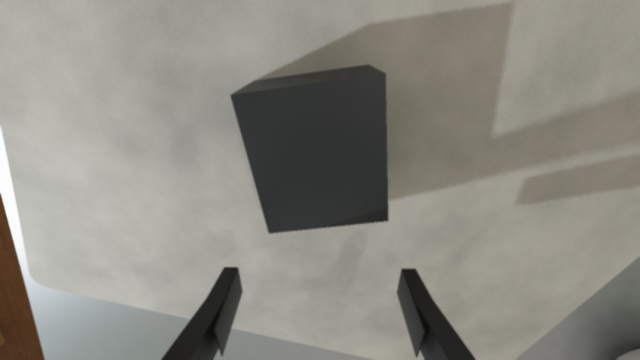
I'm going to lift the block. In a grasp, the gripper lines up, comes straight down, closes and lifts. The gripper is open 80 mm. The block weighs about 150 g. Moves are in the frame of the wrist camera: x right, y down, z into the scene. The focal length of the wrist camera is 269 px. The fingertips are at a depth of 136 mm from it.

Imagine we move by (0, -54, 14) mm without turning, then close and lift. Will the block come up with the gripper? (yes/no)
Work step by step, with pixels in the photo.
Open fingertips: (247, 172) and (391, 173)
Their height above the table: 15 mm
Way in: clear.
The fingers overlap it by 26 mm from their tips.
Width at the pads: 62 mm
Once gripped, the pads press on it about 5° from head-on.
Weight: about 150 g
Center of mass: (318, 148), 17 mm horizontally from the middle of where it's gripped
The pads can hold that.
Answer: yes
